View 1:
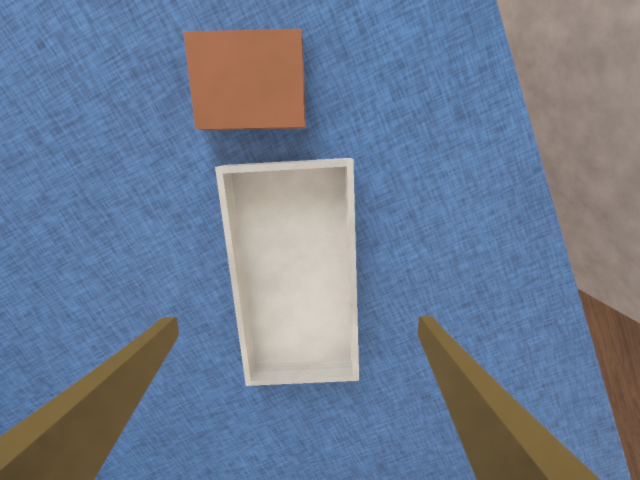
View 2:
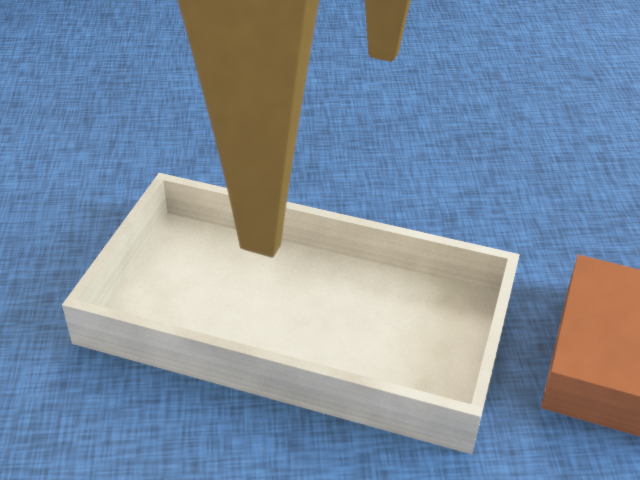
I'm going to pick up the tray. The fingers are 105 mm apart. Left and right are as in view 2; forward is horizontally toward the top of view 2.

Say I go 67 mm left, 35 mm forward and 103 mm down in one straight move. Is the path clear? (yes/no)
no
